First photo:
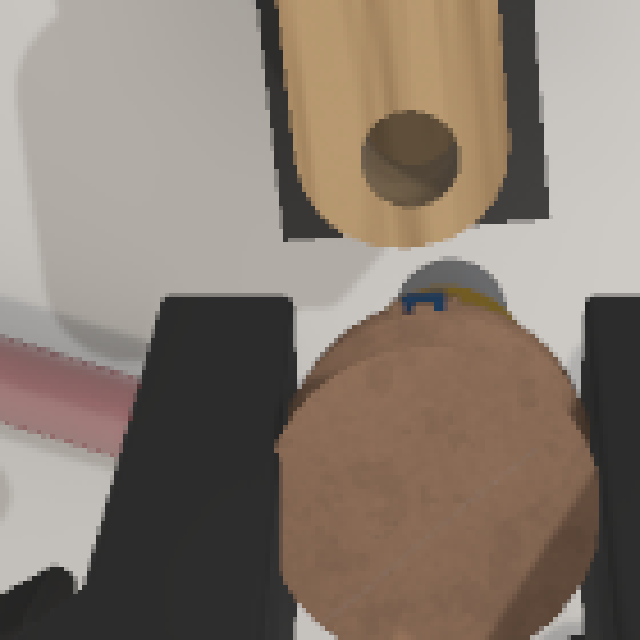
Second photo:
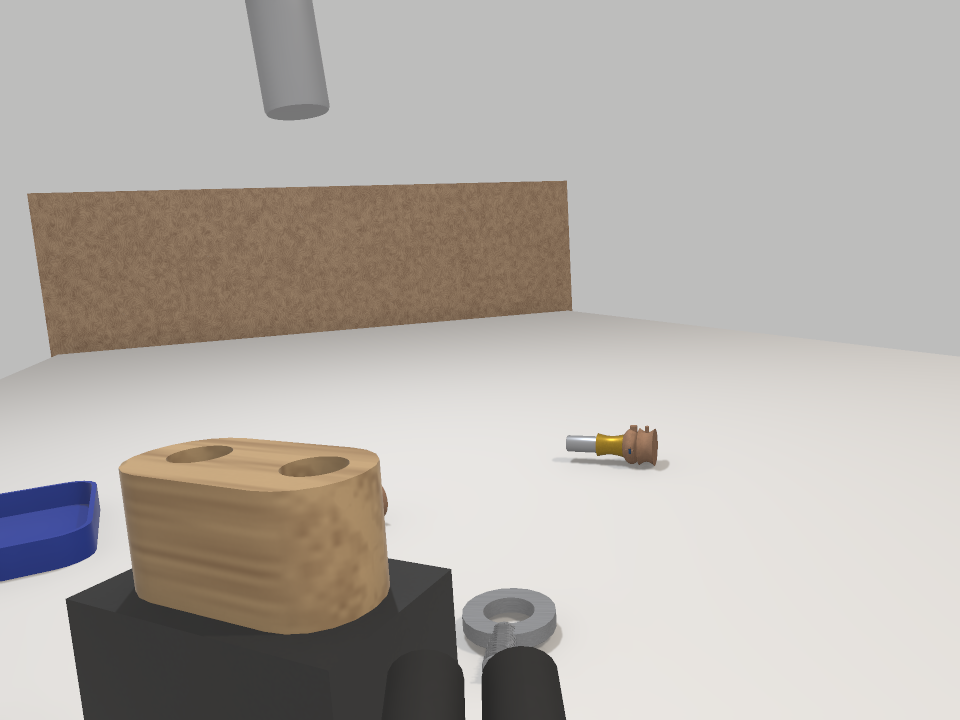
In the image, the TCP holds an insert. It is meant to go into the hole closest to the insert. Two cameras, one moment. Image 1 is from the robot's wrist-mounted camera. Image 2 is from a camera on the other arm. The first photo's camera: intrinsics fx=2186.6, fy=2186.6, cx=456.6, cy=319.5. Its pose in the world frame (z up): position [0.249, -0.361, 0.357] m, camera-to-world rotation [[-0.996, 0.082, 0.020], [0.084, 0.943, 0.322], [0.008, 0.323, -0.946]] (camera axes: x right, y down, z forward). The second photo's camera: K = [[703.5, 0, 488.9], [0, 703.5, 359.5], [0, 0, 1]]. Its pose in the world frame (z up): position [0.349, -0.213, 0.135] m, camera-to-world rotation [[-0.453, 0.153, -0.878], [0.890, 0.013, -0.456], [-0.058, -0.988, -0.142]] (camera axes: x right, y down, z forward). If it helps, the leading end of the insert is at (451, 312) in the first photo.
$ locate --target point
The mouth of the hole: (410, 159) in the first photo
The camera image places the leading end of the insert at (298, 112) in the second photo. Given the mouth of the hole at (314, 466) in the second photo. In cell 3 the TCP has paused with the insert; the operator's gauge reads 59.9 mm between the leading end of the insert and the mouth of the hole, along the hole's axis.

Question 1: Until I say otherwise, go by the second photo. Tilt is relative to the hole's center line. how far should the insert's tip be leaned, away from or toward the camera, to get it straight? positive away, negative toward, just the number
+2°
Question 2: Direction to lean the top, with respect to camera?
Toward the camera.
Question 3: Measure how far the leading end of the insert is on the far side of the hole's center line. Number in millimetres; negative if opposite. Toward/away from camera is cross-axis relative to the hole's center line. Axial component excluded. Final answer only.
3.7
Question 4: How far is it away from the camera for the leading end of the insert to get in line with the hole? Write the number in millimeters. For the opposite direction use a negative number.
-3.7
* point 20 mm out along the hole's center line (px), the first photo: (408, 204)
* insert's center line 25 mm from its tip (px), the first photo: (444, 385)
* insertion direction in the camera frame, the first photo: [-0.01, -0.32, 0.95]
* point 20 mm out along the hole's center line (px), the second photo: (303, 352)
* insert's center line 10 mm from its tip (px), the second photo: (287, 50)
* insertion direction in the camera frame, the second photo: [0.06, 0.99, 0.14]
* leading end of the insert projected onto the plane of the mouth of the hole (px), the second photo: (330, 458)
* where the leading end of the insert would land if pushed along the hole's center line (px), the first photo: (448, 153)
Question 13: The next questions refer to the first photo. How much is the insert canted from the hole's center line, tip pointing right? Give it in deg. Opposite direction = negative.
2
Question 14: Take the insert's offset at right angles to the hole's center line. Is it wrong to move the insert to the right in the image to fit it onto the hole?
Yes
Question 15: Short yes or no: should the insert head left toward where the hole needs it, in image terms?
Yes
